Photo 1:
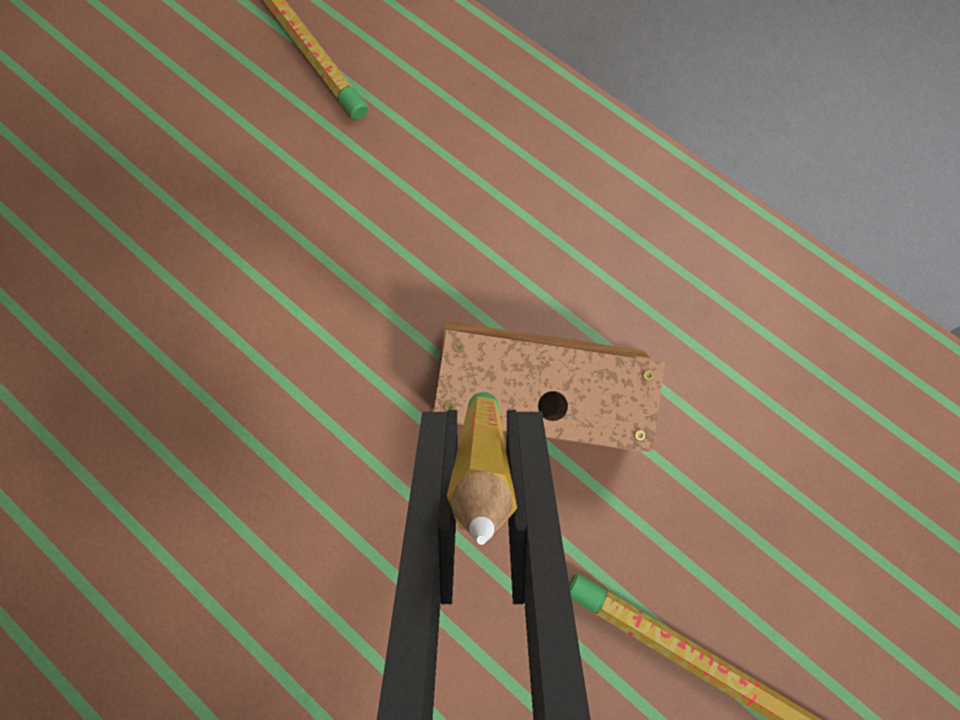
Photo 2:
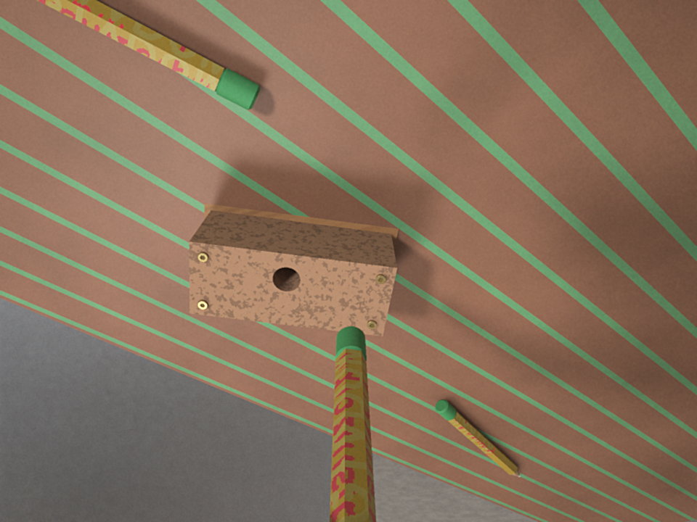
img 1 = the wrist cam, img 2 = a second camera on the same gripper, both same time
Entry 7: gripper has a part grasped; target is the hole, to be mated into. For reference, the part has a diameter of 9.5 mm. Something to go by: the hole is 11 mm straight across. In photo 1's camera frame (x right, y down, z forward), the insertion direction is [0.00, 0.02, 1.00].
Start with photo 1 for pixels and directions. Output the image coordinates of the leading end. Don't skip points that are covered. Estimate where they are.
(483, 406)

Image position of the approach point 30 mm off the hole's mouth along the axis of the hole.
(563, 410)

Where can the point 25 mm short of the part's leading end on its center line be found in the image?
(483, 416)

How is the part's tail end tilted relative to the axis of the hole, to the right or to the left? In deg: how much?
0.5° left

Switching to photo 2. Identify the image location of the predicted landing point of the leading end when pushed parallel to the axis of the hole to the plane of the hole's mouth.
(350, 282)

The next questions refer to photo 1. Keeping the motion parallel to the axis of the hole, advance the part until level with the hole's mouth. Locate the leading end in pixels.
(482, 402)

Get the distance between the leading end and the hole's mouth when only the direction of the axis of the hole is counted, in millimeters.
36.5

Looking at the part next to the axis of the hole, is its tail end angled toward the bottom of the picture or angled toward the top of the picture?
Down

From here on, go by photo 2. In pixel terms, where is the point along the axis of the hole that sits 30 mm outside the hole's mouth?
(276, 322)

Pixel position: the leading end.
(350, 337)

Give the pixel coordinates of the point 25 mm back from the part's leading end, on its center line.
(351, 385)

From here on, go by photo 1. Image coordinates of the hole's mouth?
(552, 406)

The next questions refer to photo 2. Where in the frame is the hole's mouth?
(286, 279)

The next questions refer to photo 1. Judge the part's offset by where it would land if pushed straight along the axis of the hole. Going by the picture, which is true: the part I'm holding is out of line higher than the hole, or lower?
higher

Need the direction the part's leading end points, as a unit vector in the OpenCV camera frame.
[0.01, -0.04, 1.00]

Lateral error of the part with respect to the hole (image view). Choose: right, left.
Left

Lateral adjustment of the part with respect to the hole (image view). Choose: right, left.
Right

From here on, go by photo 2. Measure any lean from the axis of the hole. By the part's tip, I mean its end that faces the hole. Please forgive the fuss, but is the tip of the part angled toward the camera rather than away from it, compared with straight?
No
